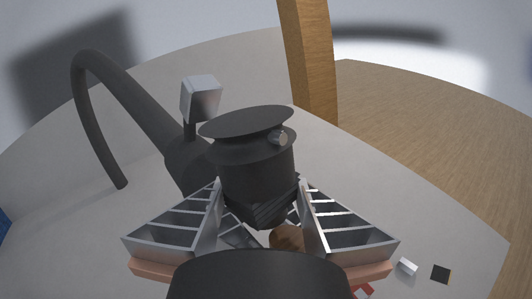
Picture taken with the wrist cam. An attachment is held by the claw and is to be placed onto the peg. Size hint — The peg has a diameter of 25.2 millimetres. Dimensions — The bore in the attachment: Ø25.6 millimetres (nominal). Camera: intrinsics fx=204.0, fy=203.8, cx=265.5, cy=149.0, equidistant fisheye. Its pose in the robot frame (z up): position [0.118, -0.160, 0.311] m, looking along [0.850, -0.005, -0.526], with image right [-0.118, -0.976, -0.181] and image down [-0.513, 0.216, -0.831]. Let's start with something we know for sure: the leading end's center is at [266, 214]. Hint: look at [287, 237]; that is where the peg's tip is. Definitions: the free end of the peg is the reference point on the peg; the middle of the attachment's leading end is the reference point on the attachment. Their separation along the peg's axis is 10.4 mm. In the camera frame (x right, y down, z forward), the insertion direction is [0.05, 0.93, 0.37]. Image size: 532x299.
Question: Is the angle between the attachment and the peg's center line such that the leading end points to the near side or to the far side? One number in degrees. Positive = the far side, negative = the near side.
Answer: +3
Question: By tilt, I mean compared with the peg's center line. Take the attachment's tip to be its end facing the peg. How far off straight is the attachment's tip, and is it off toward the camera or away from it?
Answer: 3°, away from the camera
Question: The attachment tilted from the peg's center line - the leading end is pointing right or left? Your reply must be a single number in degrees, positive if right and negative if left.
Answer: +6
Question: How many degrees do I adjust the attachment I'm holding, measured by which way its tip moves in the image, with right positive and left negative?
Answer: -6°
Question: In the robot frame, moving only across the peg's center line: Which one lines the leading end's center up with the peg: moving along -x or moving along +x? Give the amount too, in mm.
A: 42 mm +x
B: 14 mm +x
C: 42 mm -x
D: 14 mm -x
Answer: D
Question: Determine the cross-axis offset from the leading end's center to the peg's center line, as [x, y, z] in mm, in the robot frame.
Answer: [-13.8, -12.4, 0.5]
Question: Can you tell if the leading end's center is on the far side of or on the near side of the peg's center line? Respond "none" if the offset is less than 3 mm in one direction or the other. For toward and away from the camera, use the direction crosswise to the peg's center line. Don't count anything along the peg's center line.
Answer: Far side
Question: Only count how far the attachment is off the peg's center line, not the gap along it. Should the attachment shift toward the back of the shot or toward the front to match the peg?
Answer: Toward the front
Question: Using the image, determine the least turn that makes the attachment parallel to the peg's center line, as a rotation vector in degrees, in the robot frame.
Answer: [6, 3, -1]
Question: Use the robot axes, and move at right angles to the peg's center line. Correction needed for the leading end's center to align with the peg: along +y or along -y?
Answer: -y
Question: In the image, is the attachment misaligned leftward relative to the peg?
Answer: Yes
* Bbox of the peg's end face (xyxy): [268, 224, 307, 251]
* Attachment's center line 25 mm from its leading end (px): [259, 184]
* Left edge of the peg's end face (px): [268, 238]
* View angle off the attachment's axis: 47°
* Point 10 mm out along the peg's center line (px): [288, 226]
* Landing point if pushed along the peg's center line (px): [266, 225]
